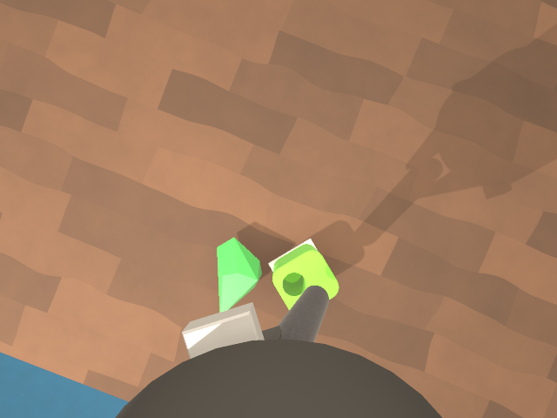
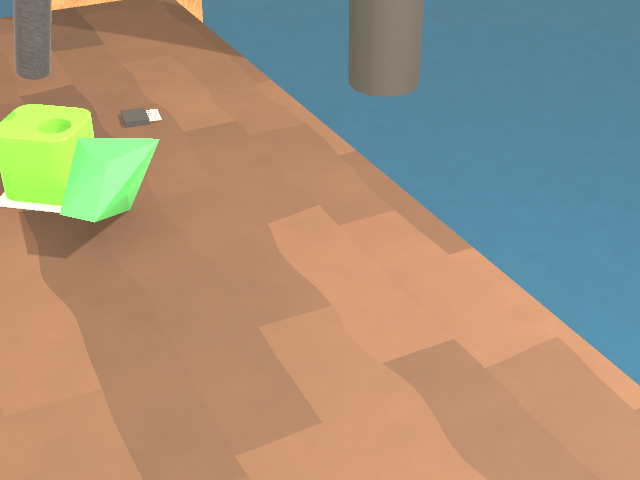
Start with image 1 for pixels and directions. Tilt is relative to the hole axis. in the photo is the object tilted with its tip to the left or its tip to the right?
right
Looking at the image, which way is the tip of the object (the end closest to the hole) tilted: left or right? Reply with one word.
right
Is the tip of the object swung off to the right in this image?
Yes.
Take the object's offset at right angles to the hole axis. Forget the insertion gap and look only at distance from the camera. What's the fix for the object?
Move it toward the camera.
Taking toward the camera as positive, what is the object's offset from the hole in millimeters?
-6 mm
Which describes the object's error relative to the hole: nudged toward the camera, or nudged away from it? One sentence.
It's nudged away from the camera.
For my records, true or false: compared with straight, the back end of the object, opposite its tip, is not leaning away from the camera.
True
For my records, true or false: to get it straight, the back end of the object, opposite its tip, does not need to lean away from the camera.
False
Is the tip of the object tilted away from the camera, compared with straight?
Yes
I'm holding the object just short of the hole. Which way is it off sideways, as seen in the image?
Right.
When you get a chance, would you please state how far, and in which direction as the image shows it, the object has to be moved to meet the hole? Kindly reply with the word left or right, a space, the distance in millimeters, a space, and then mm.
left 14 mm
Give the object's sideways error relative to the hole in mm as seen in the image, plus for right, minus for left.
+14 mm
